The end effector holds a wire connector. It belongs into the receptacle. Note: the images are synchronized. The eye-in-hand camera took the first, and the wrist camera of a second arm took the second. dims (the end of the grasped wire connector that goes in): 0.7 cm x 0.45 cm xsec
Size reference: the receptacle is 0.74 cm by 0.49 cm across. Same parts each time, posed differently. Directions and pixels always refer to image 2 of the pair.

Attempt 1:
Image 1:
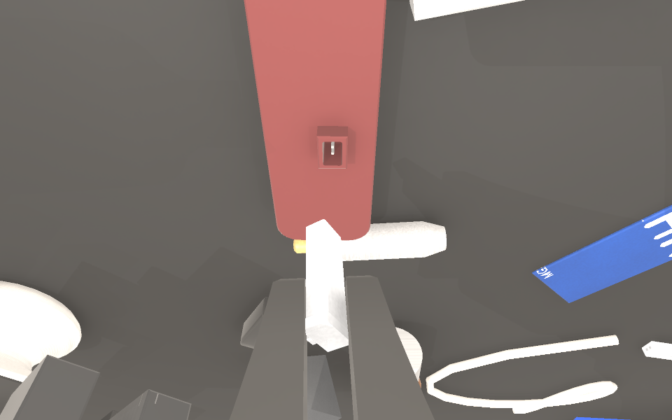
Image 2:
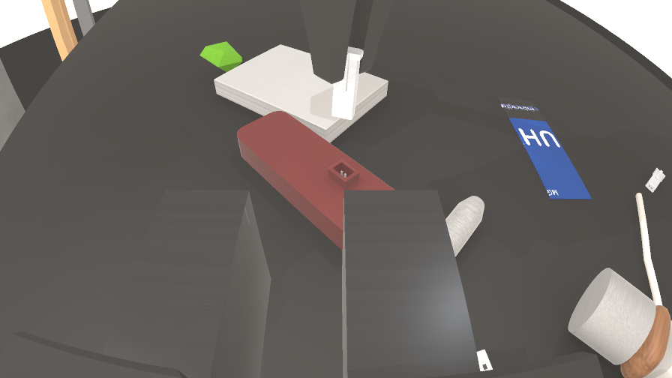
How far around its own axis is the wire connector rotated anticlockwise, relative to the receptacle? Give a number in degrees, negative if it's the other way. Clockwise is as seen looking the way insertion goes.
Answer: 30.0

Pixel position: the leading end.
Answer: [343, 115]

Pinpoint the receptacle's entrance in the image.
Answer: [343, 170]

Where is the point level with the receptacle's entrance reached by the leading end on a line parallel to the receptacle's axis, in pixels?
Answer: [341, 171]

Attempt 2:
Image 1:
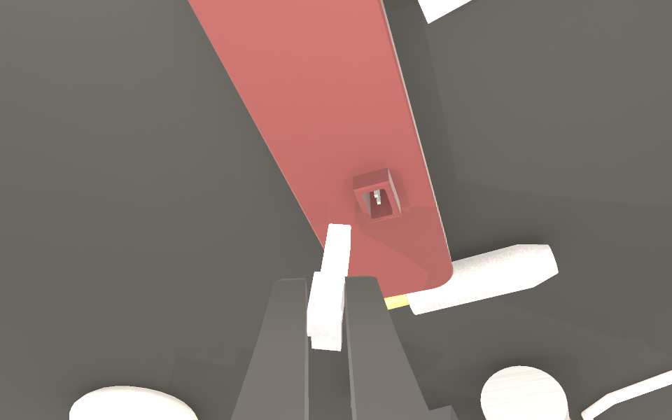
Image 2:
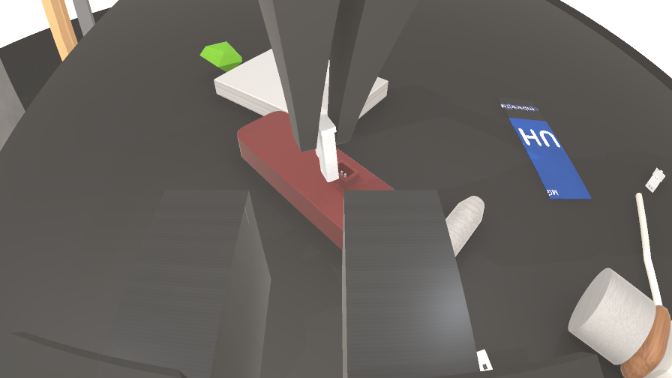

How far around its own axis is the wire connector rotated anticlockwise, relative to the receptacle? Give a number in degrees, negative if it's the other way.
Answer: -19.2

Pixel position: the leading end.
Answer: [329, 175]

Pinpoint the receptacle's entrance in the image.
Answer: [343, 170]

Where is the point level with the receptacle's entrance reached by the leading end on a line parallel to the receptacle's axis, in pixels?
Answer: [329, 183]

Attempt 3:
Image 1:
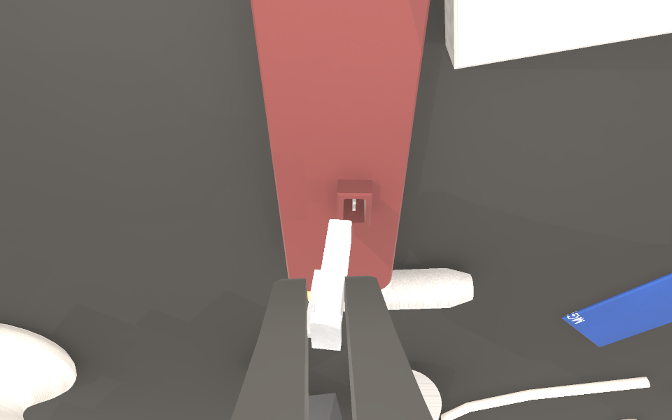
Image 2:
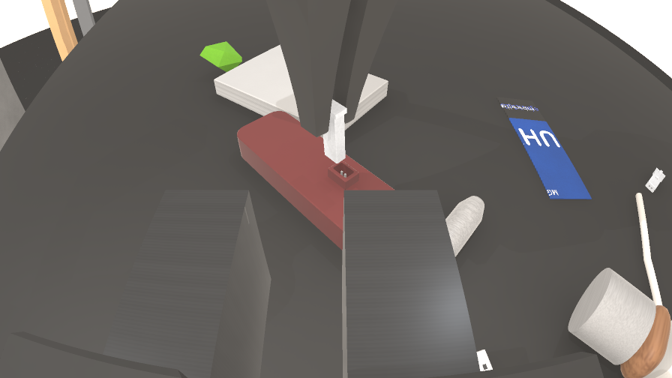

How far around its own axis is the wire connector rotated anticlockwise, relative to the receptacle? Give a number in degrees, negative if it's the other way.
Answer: 0.0

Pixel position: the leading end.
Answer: [335, 156]

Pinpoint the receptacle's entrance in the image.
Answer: [343, 170]

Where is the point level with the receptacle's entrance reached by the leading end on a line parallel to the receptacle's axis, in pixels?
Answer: [334, 170]

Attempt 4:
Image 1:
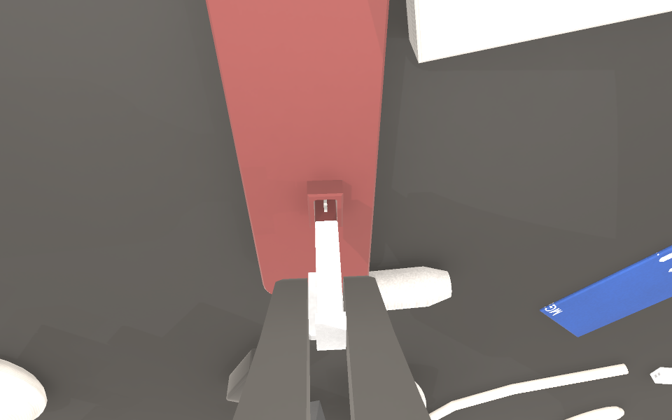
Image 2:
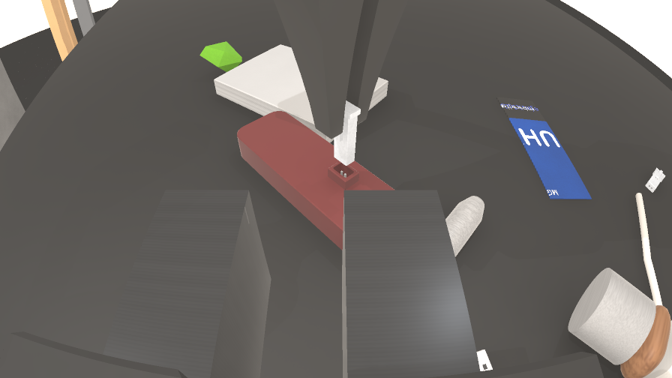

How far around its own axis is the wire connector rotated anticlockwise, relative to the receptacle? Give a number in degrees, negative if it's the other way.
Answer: 0.0

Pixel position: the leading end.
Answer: [344, 159]

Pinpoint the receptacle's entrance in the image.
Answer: [343, 170]

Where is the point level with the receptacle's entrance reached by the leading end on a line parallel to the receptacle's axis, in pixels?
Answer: [343, 170]
